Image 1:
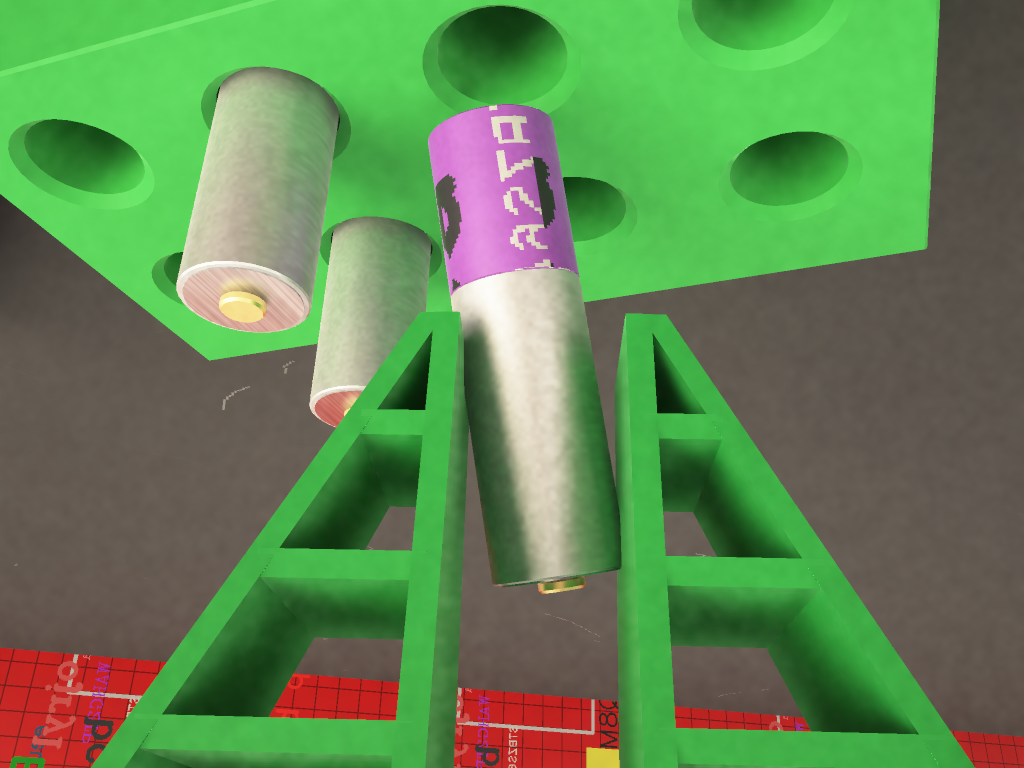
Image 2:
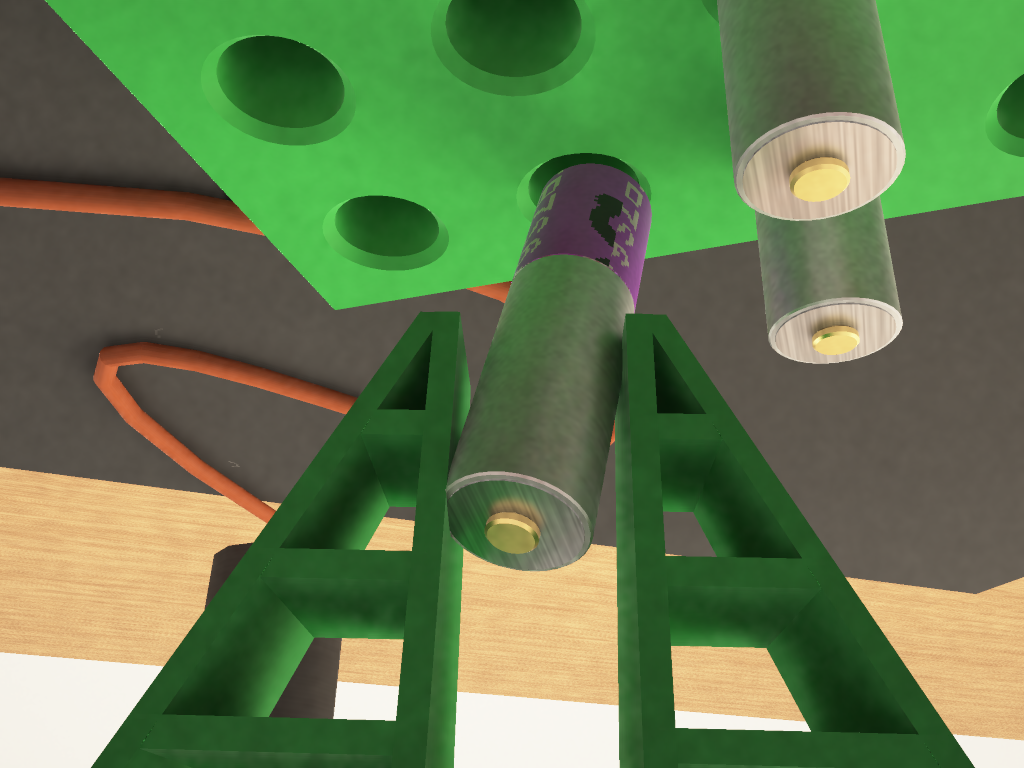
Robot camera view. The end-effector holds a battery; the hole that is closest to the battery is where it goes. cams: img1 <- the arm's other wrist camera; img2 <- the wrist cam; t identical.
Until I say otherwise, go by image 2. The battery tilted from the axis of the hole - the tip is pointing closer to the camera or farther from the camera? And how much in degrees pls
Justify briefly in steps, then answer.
If it were straight, the battery would be seen about 53° from end-on
It's seen about 35° from end-on
Its back end leans 53 - 35 = 18° closer to the camera, so its tip points farther from the camera
Final answer: 18° farther
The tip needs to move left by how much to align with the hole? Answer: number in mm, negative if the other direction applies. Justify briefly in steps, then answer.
Tip at [595, 211], hole at [583, 198]
Gap along the axis ≈ 5.4 mm
Pushed straight in, it lands at [594, 177]
Its miss has a component of 11.3 px right
Scale that way ≈ 7.72 px/mm
Offset = 11.3 / 7.72 = 1.5 mm
Final answer: 1.5
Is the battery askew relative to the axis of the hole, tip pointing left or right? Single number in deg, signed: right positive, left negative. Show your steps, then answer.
Tip at [595, 211]
50 mm back along its center line: [513, 527]
If it were straight, that would be at [600, 606]
The difference has a component of 80.9 px left
At about 10.41 px/mm, that's 80.9 / 10.41 = 7.8 mm
Its back end leans asin(7.8 / 50) = 9° that way, so its tip points right
Final answer: 9
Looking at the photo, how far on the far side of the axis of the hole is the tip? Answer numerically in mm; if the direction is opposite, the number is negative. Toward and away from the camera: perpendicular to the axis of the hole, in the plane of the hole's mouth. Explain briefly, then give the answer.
Image 2: tip at [595, 211], hole at [583, 198]
Image 1: tip at [490, 131], hole at [501, 68]
Let g be the gap along the axis, d the offset away from image 2's camera, and s the offset to the right in image 2
s ≈ 1.5 mm
In image 2 it looks 1.7 mm out along the axis: 0.79 g + 0.62 d = 1.7
In image 1 it looks 6.9 mm out along the axis: 0.7 g - 0.71 d + 0.08 s = 6.9
Solving: g = 5.4 mm, d = -4.2 mm
Final answer: -4.2
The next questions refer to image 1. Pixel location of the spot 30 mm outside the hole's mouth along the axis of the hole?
[491, 295]
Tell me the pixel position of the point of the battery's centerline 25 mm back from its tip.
[524, 345]
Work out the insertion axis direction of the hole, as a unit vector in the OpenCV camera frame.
[0.03, -0.89, 0.46]
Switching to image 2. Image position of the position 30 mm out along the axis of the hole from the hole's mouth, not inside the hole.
[584, 401]
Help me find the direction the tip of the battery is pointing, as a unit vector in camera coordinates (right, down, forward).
[0.21, -0.69, 0.69]
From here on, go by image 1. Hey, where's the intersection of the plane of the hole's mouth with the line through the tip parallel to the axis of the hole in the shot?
[492, 95]
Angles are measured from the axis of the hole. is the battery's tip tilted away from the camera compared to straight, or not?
no
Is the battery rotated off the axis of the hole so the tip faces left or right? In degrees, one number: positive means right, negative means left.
-11
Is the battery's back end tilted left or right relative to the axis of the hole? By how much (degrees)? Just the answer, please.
11° right
